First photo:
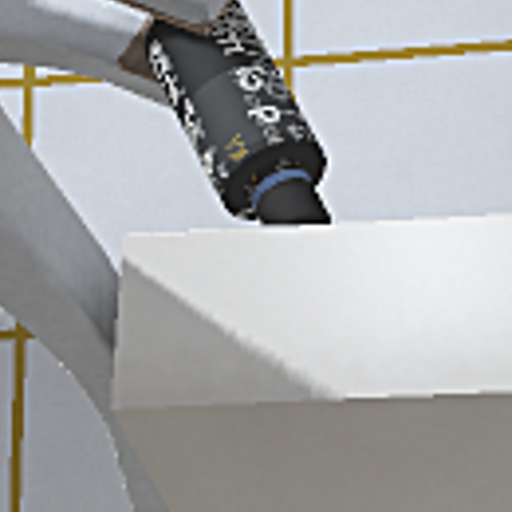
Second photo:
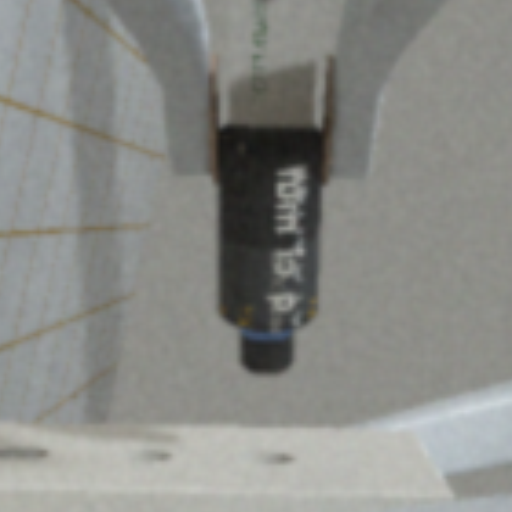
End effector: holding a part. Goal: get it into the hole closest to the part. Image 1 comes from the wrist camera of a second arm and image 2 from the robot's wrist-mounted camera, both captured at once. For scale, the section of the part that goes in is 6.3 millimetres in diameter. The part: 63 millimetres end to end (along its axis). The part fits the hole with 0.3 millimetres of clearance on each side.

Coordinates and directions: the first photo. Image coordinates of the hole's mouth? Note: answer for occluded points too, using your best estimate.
x=338, y=338

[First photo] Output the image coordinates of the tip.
x=303, y=234

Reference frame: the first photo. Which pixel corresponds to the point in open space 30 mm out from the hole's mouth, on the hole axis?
x=337, y=80

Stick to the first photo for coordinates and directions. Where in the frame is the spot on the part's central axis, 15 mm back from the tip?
x=243, y=123

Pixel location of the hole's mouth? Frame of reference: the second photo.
x=265, y=458

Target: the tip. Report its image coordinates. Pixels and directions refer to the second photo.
x=266, y=361

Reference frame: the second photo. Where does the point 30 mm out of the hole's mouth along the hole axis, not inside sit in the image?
x=270, y=201

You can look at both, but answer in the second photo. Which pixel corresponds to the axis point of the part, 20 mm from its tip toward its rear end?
x=269, y=203

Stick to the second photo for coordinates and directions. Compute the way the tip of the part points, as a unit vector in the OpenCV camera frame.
[-0.02, 0.92, 0.39]

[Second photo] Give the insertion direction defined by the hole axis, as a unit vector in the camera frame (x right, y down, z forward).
[-0.02, 1.00, -0.03]

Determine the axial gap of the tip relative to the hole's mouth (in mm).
11.7

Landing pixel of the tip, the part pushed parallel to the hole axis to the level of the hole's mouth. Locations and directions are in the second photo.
x=264, y=464

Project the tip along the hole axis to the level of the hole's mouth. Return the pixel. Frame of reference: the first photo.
x=303, y=340

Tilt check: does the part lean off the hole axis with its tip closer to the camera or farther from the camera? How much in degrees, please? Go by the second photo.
25° farther

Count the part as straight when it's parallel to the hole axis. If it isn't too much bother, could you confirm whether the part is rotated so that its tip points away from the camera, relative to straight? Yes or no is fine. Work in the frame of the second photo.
Yes

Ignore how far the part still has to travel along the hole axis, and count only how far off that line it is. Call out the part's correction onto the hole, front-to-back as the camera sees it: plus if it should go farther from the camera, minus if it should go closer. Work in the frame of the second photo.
+3.4 mm

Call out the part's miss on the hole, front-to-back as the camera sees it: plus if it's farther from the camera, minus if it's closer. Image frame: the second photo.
-3.4 mm
